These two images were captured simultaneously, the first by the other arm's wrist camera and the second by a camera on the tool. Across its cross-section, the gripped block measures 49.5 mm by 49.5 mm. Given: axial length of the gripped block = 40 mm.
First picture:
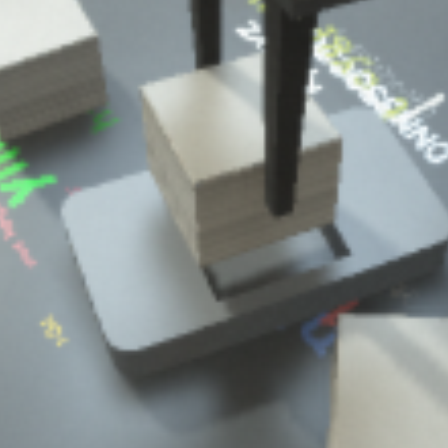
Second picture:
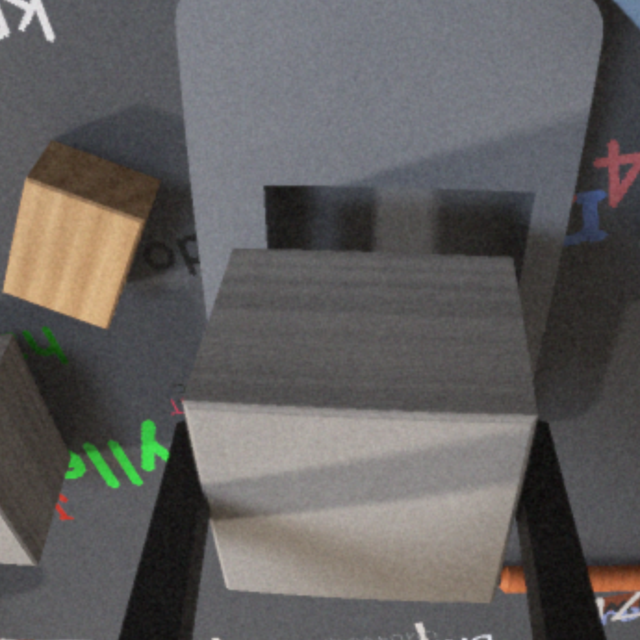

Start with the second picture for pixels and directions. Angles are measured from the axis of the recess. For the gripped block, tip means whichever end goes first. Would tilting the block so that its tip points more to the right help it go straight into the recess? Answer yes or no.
no
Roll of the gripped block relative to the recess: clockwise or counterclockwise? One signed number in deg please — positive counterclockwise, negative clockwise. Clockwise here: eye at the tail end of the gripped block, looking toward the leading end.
+1
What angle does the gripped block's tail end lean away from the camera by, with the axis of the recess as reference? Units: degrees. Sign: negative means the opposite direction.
-2
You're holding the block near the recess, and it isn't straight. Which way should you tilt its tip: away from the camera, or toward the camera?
toward
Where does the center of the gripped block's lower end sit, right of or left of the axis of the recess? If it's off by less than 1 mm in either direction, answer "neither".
left
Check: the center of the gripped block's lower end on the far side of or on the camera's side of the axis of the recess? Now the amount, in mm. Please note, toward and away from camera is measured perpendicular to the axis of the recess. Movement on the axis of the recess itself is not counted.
far side, 5 mm
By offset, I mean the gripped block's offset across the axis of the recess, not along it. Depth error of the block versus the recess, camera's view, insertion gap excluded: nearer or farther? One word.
farther
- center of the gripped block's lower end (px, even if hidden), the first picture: (239, 196)
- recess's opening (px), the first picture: (257, 224)
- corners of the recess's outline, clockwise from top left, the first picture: (167, 194), (293, 154), (352, 254), (217, 302)
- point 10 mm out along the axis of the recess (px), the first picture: (257, 206)
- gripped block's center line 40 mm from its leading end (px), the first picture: (238, 110)
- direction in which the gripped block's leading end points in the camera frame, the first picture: [-0.03, 0.74, 0.67]
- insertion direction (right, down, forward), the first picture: [-0.03, 0.69, 0.72]
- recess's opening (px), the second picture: (394, 294)
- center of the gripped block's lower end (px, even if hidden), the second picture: (371, 355)
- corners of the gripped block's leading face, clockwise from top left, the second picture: (239, 249), (507, 258), (480, 442), (261, 432)
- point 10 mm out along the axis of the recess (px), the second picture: (395, 327)
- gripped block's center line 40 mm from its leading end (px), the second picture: (358, 521)
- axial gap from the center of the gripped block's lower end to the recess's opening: 13 mm
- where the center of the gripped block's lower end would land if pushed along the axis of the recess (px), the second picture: (370, 313)
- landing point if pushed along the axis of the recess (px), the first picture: (239, 218)
